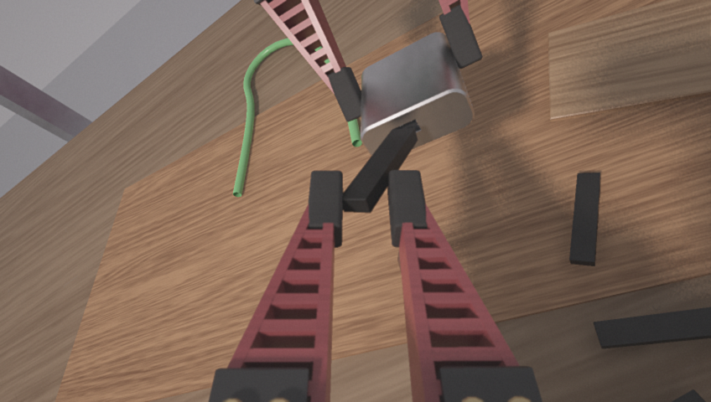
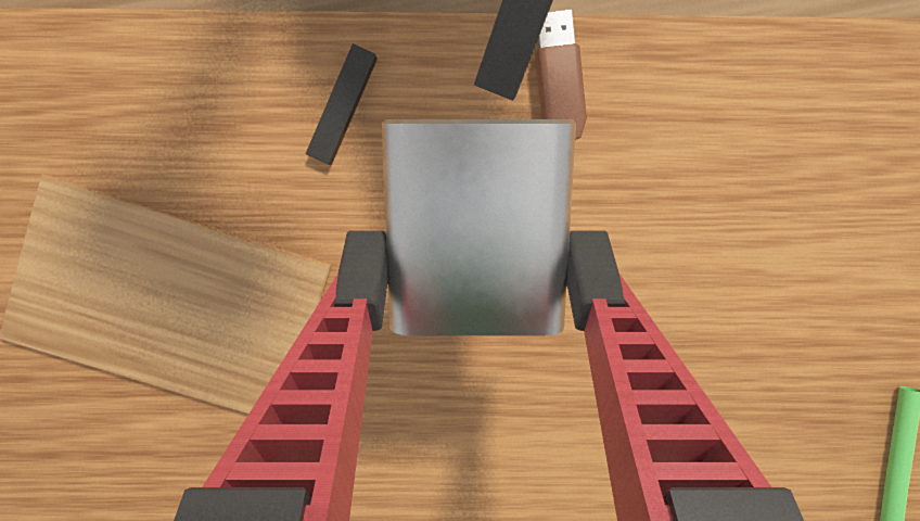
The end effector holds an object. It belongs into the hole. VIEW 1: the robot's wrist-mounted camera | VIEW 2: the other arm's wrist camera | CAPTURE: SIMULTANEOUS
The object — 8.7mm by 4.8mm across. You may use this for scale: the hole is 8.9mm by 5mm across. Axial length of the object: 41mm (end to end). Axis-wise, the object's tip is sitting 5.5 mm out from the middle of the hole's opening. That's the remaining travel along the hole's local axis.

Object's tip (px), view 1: [404, 134]
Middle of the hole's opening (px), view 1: [406, 129]
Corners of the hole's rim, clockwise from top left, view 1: [392, 129], [415, 119], [420, 129], [398, 139]
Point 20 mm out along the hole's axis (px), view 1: [411, 166]
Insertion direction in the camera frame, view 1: [0.02, -0.71, 0.70]
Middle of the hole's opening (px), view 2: [493, 119]
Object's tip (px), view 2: [494, 91]
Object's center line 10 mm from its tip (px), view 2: [513, 41]
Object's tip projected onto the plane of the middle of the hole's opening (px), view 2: [494, 119]
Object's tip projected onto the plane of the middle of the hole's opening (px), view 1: [403, 125]
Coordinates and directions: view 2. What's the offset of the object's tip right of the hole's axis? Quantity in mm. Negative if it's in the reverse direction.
0
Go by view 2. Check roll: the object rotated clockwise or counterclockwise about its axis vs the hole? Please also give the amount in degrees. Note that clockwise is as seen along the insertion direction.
9.6° clockwise
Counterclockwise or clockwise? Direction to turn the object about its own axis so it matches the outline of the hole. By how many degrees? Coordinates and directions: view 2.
9.6° counterclockwise
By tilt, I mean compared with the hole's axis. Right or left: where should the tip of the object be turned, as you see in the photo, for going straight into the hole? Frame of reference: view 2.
right
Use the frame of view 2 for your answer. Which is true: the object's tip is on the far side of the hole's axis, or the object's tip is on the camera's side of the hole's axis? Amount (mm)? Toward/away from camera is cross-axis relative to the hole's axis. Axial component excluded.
2 mm to the camera's side
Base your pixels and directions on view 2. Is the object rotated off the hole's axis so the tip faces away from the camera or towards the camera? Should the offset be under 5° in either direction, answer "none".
Away
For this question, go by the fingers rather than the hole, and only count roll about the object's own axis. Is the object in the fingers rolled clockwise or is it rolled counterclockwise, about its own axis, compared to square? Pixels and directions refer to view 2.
Counterclockwise
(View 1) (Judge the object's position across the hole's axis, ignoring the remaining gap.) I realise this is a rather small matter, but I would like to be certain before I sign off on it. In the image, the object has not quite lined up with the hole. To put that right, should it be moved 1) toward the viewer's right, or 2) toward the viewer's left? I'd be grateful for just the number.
1
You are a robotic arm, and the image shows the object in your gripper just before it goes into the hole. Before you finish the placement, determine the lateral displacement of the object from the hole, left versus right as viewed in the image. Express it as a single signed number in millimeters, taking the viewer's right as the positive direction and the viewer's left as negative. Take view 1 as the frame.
-1 mm
